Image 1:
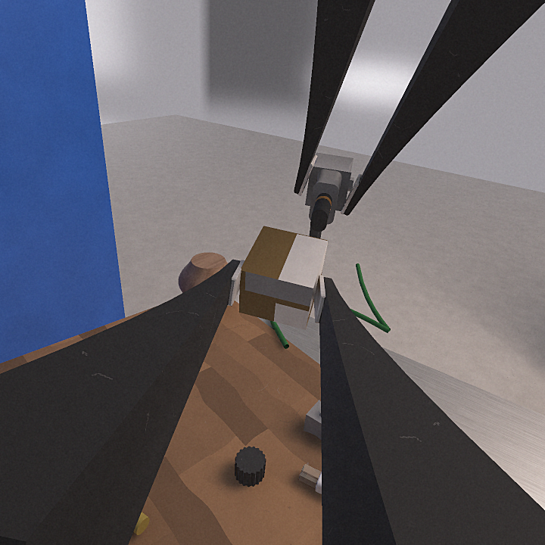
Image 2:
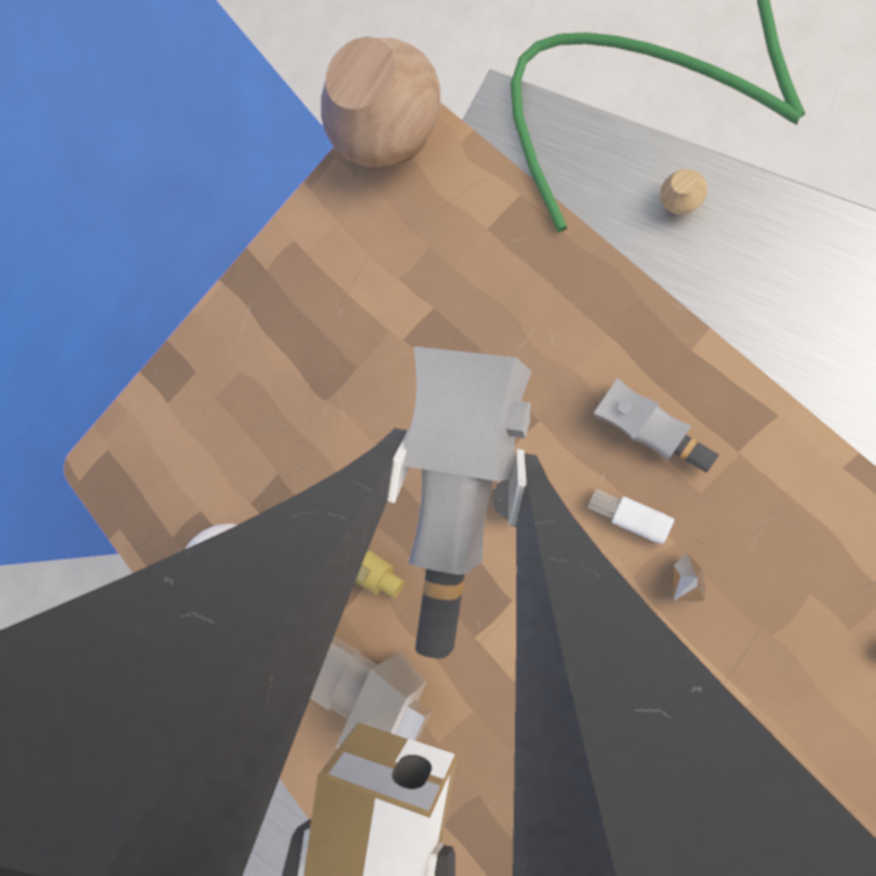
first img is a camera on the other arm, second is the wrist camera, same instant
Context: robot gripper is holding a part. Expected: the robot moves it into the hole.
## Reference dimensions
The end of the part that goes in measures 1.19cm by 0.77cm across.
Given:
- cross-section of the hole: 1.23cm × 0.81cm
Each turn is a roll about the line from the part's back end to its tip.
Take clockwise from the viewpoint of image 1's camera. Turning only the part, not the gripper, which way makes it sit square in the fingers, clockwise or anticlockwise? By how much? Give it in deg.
Clockwise, 14 deg
